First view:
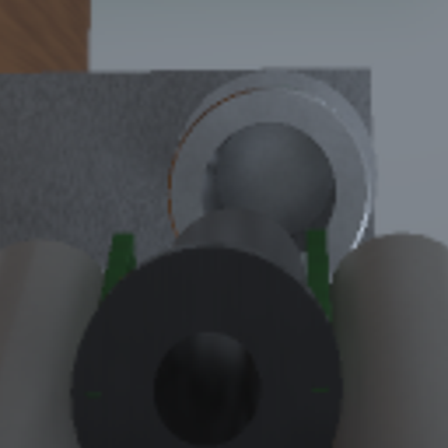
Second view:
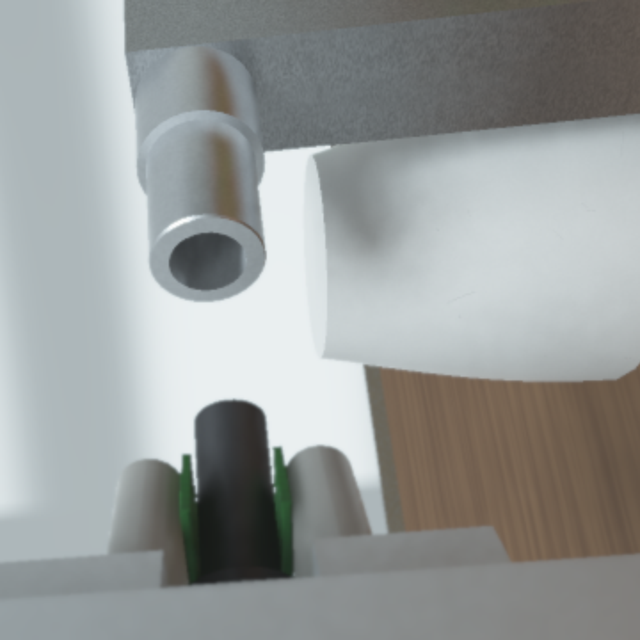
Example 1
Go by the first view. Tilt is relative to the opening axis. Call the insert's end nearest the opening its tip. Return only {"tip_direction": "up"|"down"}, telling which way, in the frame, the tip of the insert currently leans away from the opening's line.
{"tip_direction": "up"}
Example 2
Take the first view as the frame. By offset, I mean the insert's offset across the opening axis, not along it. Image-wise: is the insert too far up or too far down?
Too far down
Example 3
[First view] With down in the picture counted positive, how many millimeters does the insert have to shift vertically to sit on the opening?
-4.4 mm
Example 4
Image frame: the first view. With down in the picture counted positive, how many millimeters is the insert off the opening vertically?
4.4 mm
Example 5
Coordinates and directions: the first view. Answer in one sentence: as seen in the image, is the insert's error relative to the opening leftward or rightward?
Its error is leftward.
